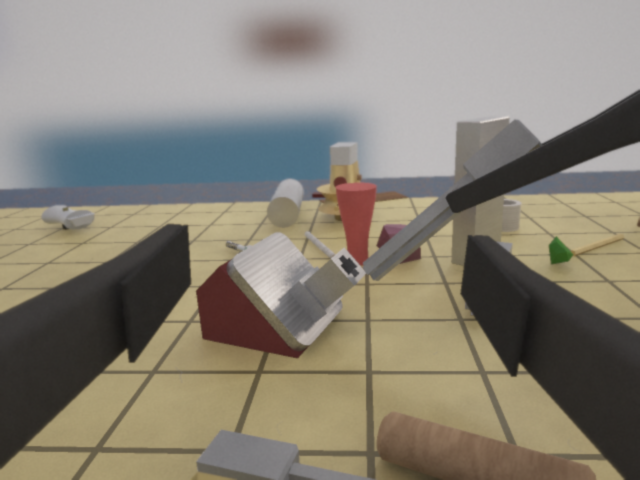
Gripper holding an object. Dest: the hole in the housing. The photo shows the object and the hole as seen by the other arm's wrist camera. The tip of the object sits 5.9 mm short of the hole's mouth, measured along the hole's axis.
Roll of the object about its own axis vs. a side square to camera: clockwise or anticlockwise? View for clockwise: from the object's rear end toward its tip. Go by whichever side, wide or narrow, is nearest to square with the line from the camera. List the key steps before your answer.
Across its tip, its midline runs from (364, 264) to (374, 280)
Square to the camera, that would run from (363, 264) to (376, 280)
So it's rolled about 24° clockwise
=> Clockwise
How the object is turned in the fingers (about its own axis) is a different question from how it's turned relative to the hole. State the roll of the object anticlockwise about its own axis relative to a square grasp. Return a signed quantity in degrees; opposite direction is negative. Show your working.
Across its tip, its midline runs from (364, 264) to (374, 280)
Square in the fingers, that would run from (363, 264) to (376, 280)
So it's rolled about 23° clockwise
=> -23
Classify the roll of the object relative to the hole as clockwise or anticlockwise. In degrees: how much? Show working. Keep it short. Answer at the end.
Across its tip, its midline runs from (364, 264) to (374, 280)
Matched to the hole, that would run from (363, 265) to (376, 280)
So it's rolled about 27° clockwise
=> 27 deg clockwise
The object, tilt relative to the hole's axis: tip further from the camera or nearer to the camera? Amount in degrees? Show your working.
Tip at (369, 272)
50 mm back along its center line: (454, 201)
If it were straight, that would be at (453, 205)
The difference has a component of 4.9 px further from the camera
At about 0.67 px/mm, that's 4.9 / 0.67 = 7.3 mm
Its rear end leans asin(7.3 / 50) = 8° that way, so its tip points nearer to the camera
=> 8 deg nearer
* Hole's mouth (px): (349, 266)
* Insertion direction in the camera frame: [-0.64, 0.58, 0.50]
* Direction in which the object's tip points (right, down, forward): [-0.69, 0.63, 0.36]
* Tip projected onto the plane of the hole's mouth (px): (361, 279)
